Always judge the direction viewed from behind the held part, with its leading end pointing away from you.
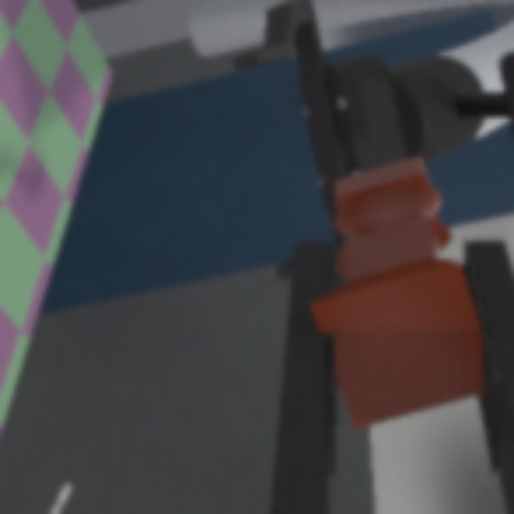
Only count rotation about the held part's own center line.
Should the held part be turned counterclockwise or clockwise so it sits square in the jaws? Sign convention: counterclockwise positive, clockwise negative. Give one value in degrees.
-17
